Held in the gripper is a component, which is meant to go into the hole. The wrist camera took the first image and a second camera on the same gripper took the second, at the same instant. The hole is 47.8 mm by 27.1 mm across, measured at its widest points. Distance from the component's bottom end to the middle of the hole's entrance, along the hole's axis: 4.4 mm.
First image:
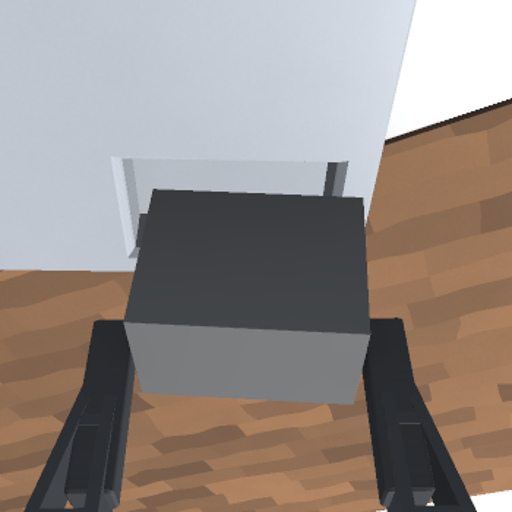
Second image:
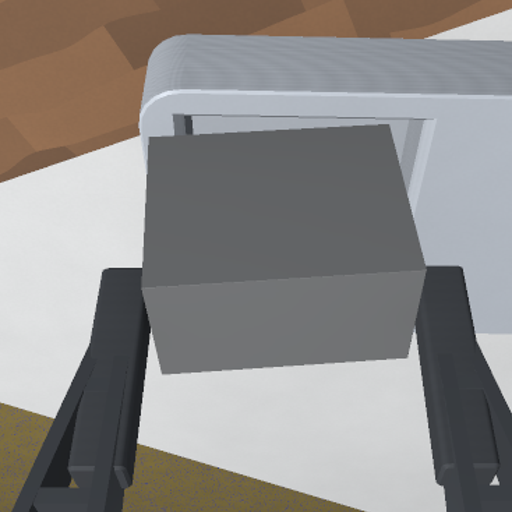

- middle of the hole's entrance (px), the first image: (229, 213)
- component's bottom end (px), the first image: (257, 234)
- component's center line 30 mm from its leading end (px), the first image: (248, 336)
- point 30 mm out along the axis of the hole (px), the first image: (228, 310)
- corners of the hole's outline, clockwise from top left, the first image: (121, 164), (338, 168), (323, 255), (134, 252)
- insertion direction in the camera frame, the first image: [0.00, -0.80, 0.60]
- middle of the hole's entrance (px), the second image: (301, 174)
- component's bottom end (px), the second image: (270, 179)
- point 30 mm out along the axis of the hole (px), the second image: (304, 286)
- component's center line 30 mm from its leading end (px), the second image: (282, 293)
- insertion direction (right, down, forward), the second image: [0.00, -0.80, 0.60]
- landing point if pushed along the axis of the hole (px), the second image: (270, 164)
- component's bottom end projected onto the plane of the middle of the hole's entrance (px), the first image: (256, 221)

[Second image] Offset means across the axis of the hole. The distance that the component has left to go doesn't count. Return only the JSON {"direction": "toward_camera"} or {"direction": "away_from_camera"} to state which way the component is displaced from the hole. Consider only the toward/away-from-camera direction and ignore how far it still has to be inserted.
{"direction": "toward_camera"}

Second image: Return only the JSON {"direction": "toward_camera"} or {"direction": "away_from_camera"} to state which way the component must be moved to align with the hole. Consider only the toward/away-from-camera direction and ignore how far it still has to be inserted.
{"direction": "away_from_camera"}

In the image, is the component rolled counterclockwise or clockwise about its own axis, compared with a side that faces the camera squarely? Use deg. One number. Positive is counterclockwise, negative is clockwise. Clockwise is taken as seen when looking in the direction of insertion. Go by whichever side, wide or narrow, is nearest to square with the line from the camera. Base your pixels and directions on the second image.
-3

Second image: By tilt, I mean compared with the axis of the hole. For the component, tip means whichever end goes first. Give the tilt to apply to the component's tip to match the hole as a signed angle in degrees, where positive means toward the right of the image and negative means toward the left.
+4°

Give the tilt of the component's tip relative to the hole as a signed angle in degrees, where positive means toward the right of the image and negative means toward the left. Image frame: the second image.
-4°

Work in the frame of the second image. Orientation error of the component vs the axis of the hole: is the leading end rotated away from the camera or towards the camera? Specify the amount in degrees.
away, 1°

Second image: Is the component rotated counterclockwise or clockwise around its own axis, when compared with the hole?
counterclockwise

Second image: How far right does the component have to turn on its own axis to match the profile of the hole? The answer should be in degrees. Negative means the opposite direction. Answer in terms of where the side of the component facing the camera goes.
2
